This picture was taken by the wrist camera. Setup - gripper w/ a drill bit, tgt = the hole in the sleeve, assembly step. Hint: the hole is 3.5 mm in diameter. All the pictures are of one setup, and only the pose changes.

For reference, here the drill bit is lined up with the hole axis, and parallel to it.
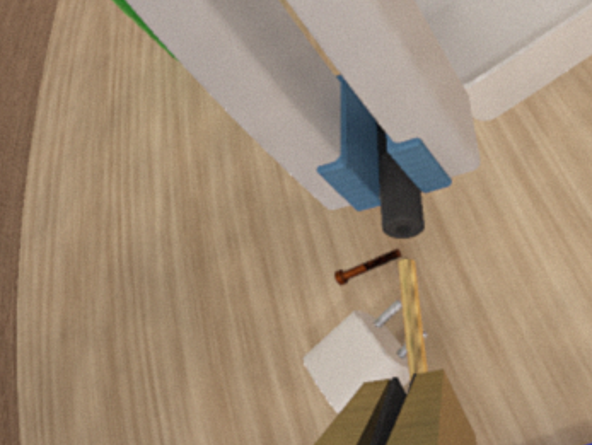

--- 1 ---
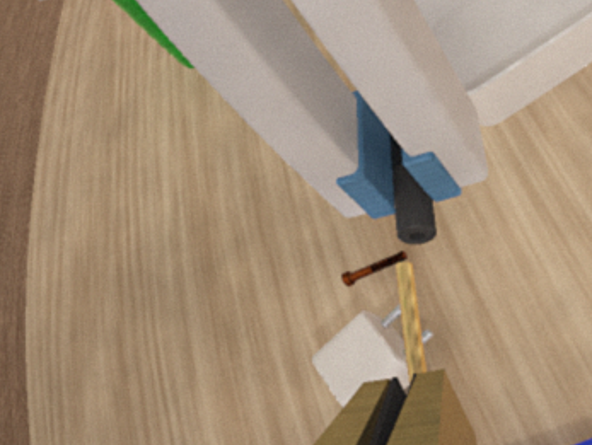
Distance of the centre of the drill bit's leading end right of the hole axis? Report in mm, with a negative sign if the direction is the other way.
-3.0
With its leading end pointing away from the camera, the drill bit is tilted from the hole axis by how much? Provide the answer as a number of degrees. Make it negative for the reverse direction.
+2
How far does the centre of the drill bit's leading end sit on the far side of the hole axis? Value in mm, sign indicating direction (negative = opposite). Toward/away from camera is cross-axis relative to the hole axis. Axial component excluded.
-7.6
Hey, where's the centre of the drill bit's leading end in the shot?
(404, 264)

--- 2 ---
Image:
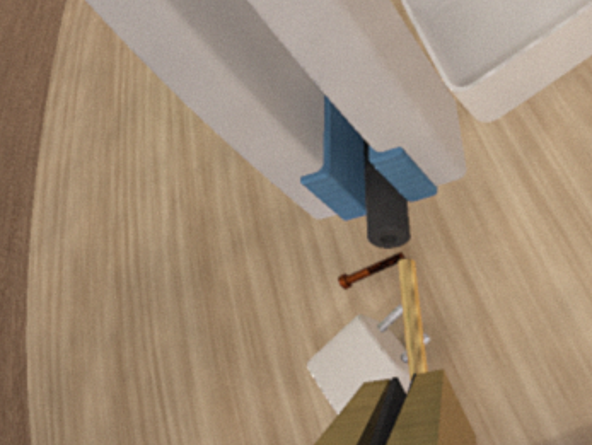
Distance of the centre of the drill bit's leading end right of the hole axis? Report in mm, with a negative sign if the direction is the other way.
+2.9
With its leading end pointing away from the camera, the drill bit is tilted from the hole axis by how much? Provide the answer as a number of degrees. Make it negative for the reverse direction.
0
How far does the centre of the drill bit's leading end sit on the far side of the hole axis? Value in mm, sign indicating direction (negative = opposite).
+0.2
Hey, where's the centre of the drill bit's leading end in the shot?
(406, 261)

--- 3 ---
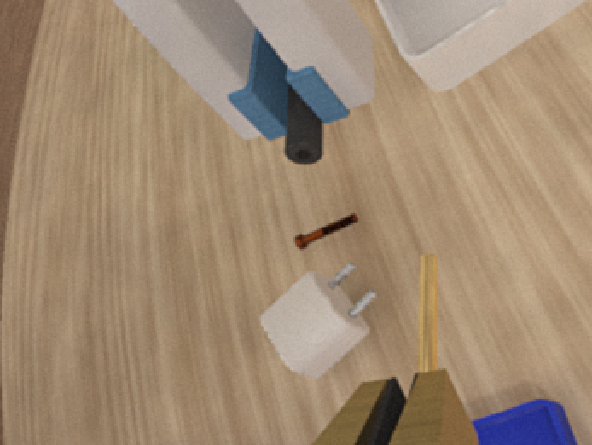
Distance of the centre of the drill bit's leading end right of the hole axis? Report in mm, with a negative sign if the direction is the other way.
+23.7
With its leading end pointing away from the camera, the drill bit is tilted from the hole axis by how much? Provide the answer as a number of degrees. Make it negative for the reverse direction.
-3
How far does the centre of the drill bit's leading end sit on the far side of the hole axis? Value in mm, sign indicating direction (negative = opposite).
-4.5
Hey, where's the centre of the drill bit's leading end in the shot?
(429, 256)
